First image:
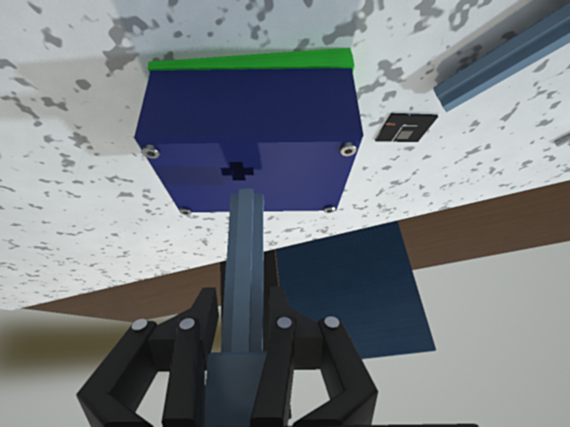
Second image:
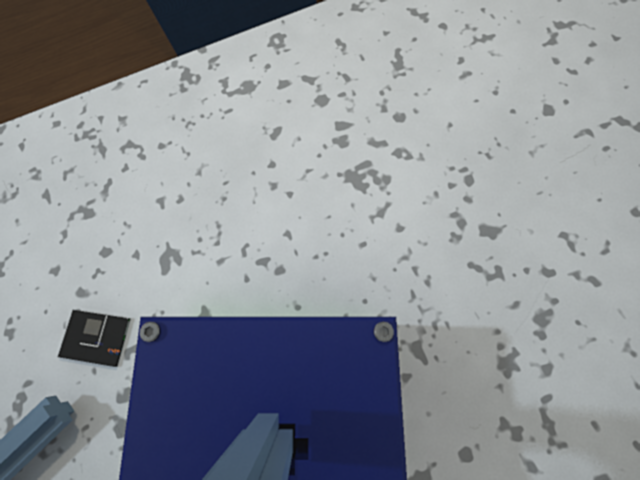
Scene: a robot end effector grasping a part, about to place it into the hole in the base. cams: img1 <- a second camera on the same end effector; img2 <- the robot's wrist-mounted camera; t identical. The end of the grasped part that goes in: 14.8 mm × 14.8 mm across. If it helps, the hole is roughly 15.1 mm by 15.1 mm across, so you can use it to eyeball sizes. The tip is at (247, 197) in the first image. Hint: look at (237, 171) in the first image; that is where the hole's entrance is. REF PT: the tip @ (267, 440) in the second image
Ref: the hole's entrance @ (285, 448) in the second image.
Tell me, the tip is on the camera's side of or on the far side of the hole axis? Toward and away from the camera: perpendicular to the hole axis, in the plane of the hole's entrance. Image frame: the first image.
Far side
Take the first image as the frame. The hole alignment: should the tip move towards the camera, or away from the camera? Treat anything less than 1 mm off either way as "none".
Towards
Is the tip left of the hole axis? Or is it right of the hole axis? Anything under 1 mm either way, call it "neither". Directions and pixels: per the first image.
Right
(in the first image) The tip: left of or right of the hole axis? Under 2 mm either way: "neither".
Right
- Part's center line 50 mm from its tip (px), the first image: (243, 308)
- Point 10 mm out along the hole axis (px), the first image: (236, 190)
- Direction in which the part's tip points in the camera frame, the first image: [-0.01, -0.90, 0.44]
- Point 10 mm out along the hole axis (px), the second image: (282, 458)
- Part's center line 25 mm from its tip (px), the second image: (254, 469)
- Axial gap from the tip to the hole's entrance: 11 mm
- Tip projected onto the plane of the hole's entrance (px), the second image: (271, 432)
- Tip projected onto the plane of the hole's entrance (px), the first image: (248, 177)
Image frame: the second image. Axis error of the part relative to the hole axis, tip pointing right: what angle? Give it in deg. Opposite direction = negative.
0
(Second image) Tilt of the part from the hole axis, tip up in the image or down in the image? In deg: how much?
0°
